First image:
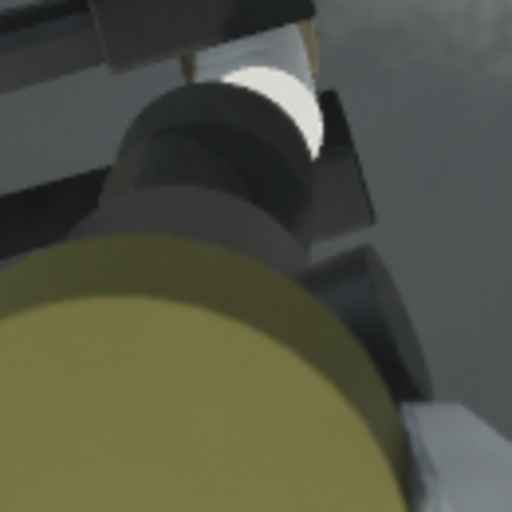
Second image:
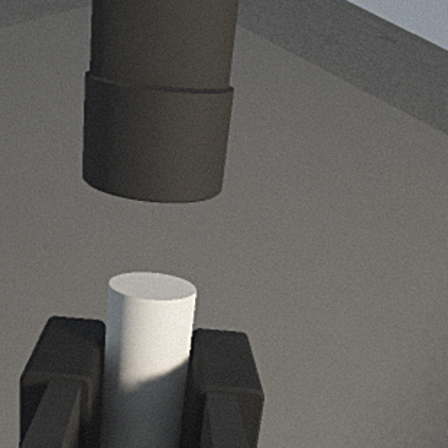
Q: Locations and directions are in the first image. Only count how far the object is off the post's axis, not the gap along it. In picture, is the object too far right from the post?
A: No
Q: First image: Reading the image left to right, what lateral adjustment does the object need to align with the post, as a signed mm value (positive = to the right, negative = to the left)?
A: +4.8 mm
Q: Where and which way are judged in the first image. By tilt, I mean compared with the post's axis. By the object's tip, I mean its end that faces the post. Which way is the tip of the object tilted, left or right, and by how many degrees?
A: Right, 4.7 degrees
